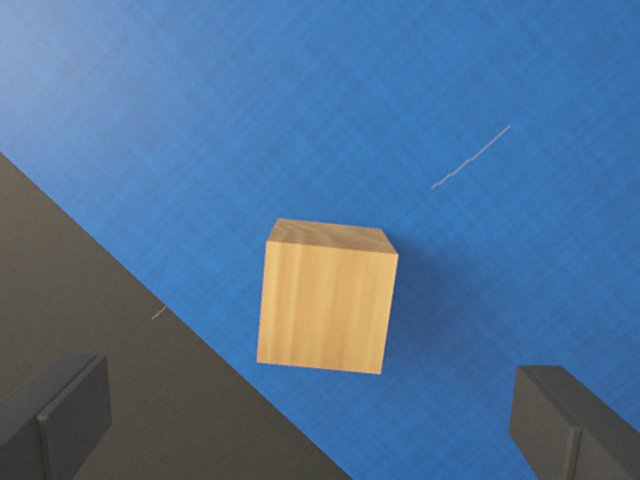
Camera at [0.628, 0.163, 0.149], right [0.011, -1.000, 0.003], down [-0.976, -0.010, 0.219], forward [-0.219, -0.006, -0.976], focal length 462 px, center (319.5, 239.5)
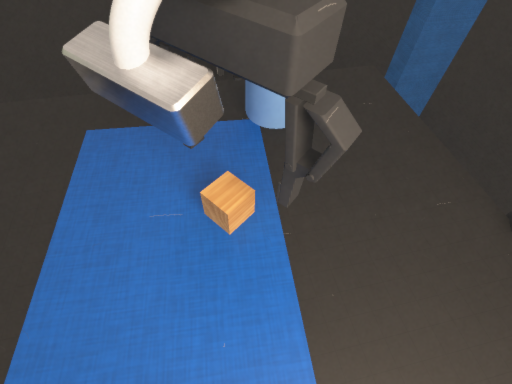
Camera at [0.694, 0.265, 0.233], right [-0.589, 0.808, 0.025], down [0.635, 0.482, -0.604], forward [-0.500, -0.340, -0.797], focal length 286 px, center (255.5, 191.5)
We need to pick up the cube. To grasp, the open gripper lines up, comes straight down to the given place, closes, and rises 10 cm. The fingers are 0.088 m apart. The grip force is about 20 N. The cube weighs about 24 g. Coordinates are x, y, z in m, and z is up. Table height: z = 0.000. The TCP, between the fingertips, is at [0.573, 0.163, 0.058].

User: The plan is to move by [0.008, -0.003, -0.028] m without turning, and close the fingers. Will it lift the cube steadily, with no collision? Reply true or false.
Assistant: true

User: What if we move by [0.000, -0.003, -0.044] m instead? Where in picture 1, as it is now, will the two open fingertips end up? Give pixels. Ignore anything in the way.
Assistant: [182, 314] and [464, 321]
